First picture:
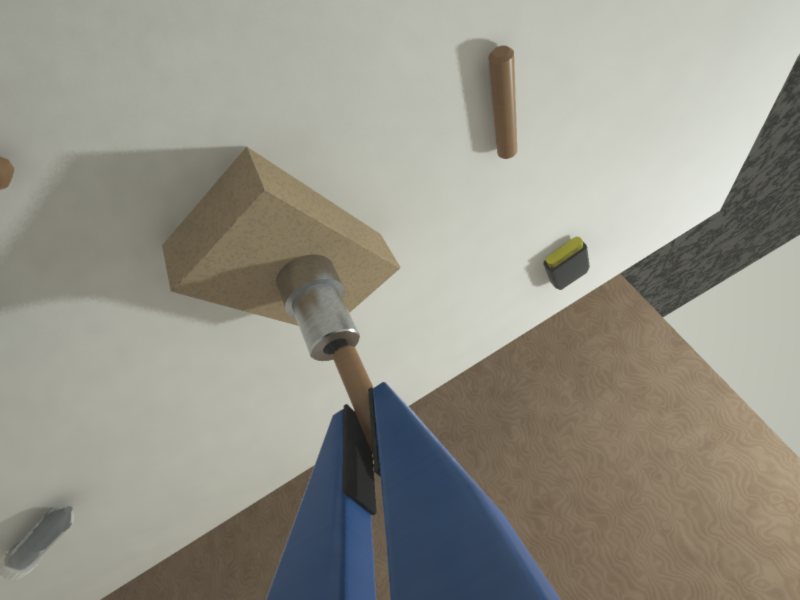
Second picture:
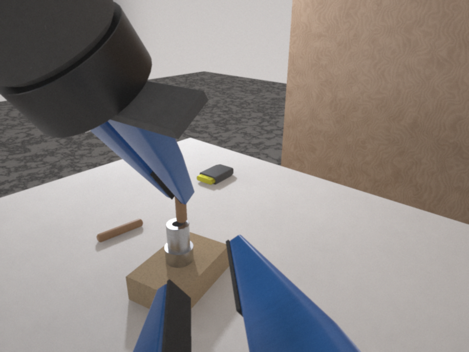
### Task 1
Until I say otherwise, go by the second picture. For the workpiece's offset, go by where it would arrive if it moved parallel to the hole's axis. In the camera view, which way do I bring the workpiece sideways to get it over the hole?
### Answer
To the left
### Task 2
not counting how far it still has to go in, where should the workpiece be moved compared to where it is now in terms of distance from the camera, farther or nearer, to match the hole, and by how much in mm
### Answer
nearer, 2.6 mm
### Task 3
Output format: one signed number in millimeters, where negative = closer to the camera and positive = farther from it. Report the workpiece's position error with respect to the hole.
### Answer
2.6
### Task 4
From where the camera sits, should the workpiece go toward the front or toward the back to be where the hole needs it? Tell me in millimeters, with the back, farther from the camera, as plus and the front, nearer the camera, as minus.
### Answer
-2.6 mm
